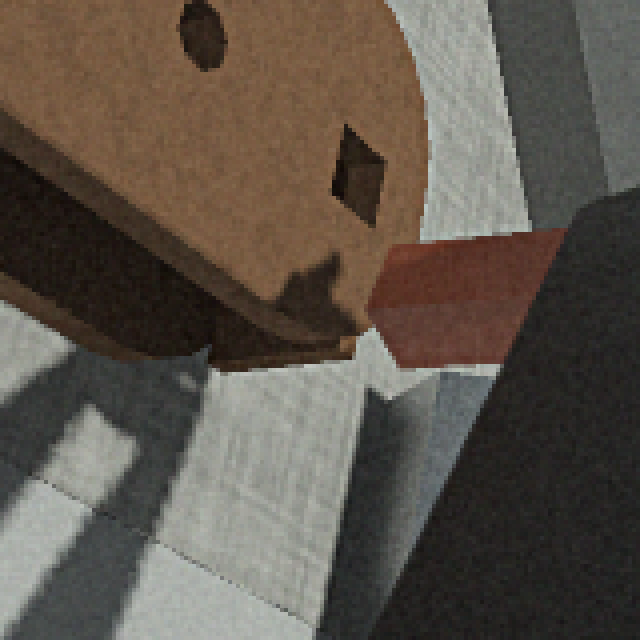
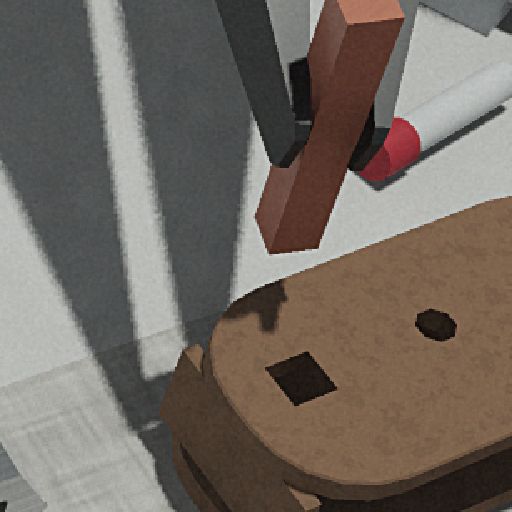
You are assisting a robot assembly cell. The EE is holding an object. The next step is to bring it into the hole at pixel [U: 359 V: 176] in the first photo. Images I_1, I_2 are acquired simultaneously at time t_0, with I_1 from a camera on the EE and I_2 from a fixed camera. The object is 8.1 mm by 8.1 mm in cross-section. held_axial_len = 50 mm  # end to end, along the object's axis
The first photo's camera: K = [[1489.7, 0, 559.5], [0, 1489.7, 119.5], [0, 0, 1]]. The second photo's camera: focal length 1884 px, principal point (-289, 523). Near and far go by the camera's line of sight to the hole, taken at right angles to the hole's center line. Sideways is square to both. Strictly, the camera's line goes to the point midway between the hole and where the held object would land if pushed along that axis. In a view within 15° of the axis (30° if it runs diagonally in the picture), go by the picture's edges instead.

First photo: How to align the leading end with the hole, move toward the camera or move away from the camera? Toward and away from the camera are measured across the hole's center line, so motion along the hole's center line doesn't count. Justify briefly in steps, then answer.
The first photo: leading end at (395, 307), hole at (359, 176)
The second photo: leading end at (285, 232), hole at (301, 378)
Let g be the gap along the axis, d the offset away from the first photo's camera, and s the offset downward in the first photo
s ≈ 13.2 mm
In the first photo it looks 1.3 mm out along the axis: 0.84 g + 0.54 d - 0.03 s = 1.3
In the second photo it looks 20.4 mm out along the axis: 0.66 g - 0.75 d + 0.05 s = 20.4
Solving: g = 12.1 mm, d = -15.7 mm
=> Away
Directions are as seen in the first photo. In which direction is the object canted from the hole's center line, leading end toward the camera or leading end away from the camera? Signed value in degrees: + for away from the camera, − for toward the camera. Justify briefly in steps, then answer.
Leading end at (395, 307)
10 mm back along its center line: (493, 299)
If it were straight, that would be at (490, 295)
The difference has a component of 3.0 px away from the camera
At about 5.29 px/mm, that's 3.0 / 5.29 = 0.6 mm
Its back end leans asin(0.6 / 10) = 3° that way, so its leading end points toward the camera
=> -3
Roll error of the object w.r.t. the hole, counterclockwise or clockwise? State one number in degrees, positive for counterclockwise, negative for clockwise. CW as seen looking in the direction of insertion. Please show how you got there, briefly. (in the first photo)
Across its leading end, its midline runs from (377, 276) to (411, 336)
Matched to the hole, that would run from (374, 288) to (414, 325)
So it's rolled about 18° clockwise
=> -18
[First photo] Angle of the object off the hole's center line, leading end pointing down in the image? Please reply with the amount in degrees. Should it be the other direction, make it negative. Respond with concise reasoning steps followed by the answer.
Leading end at (395, 307)
10 mm back along its center line: (493, 299)
If it were straight, that would be at (490, 295)
The difference has a component of 4.3 px down in the image
At about 11.2 px/mm, that's 4.3 / 11.2 = 0.4 mm
Its back end leans asin(0.4 / 10) = 2° that way, so its leading end points up in the image
=> -2
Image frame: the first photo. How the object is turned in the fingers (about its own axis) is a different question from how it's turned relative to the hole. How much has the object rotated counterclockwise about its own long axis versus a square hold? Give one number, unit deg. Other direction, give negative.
10
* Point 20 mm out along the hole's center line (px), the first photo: (526, 148)
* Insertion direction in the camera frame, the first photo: [-0.90, 0.16, 0.41]
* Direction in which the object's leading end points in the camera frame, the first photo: [-0.92, 0.12, 0.36]
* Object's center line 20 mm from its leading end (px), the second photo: (315, 147)
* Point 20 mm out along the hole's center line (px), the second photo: (339, 299)
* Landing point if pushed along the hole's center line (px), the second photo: (265, 280)
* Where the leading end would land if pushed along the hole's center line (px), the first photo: (289, 320)
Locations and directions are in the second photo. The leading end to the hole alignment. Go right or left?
Right
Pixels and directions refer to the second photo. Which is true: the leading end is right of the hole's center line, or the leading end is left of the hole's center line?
Left
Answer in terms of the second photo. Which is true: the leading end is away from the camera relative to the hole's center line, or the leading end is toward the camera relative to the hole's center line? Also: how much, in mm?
Away, 17.0 mm
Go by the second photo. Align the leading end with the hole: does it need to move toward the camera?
Yes
